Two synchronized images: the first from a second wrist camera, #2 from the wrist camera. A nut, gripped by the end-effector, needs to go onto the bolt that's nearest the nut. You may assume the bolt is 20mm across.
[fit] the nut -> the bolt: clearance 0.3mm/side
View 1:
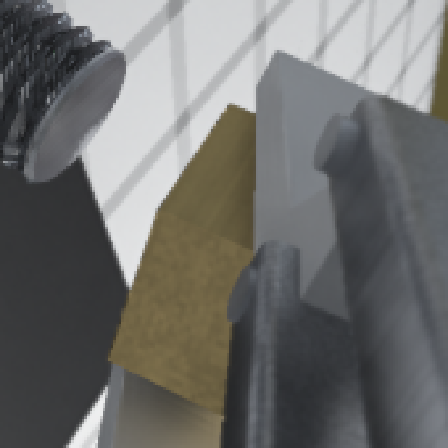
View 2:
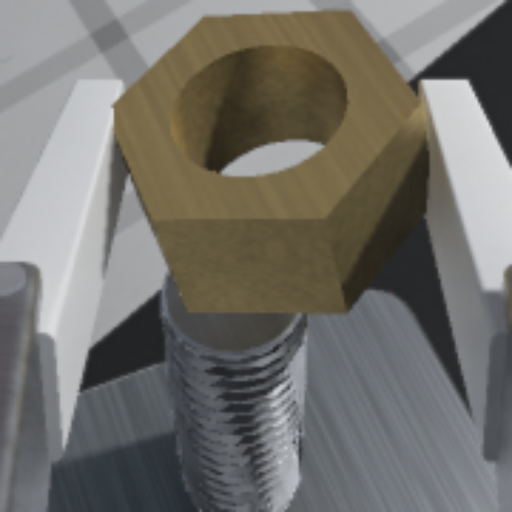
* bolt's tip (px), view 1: [81, 119]
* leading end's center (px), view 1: [180, 241]
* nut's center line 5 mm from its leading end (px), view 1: [217, 258]
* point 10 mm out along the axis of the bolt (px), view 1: [147, 165]
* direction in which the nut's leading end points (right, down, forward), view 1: [-0.90, -0.36, 0.25]
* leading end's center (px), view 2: [284, 203]
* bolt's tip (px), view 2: [233, 289]
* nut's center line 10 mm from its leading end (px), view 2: [269, 148]
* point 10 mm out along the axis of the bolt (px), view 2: [231, 245]
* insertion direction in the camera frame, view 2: [0.01, 0.72, 0.69]
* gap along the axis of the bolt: 17.9 mm
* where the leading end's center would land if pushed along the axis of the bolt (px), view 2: [283, 284]
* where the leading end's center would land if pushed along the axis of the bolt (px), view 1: [64, 159]
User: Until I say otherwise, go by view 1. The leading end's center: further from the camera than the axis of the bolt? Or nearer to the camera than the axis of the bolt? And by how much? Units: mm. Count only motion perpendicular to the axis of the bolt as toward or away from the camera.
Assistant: 4.1 mm further
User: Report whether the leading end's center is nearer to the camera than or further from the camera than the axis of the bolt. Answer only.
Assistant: further
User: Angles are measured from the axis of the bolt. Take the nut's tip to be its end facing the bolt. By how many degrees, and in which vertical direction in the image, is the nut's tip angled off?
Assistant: 10° down
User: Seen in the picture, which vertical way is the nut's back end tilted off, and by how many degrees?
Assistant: Up, 10°
